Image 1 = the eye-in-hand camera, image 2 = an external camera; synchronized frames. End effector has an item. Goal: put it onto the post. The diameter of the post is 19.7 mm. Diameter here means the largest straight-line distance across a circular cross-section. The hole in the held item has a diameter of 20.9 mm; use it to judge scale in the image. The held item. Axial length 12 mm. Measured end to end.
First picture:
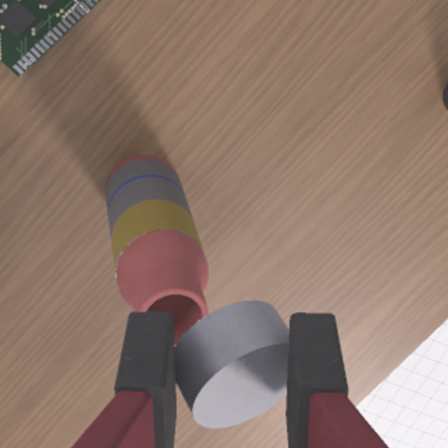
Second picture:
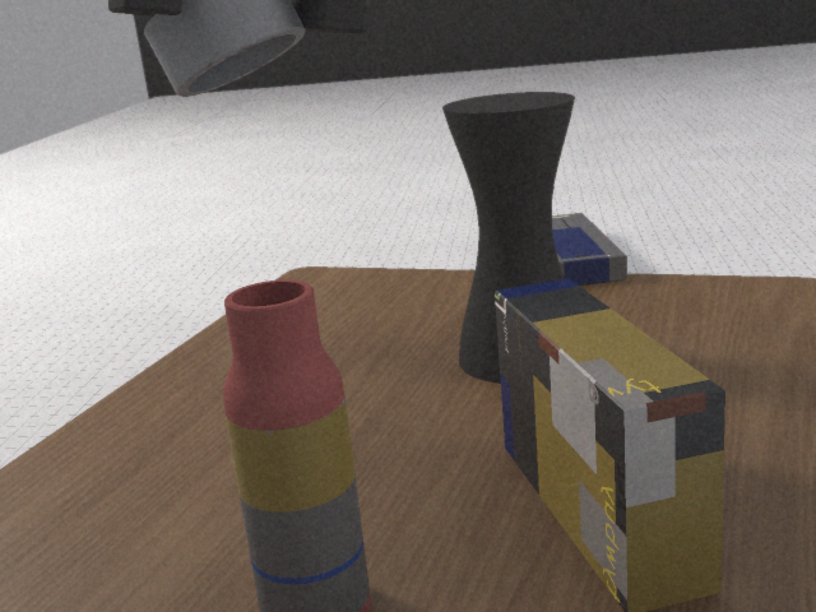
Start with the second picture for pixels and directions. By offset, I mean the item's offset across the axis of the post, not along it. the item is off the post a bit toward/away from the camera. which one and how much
toward, 29 mm
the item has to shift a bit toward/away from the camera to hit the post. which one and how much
away, 29 mm
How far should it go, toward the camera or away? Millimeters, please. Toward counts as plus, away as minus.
-29 mm
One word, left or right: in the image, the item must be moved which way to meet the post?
left
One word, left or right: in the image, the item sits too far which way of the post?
right
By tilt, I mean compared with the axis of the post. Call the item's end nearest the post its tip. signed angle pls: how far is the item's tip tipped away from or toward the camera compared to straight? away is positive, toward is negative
-15°
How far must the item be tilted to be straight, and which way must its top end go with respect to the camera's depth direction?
15 degrees, top end toward the camera
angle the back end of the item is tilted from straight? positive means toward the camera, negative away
-15°
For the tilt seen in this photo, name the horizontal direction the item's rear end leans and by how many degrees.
Left, 20°
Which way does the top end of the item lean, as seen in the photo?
Left
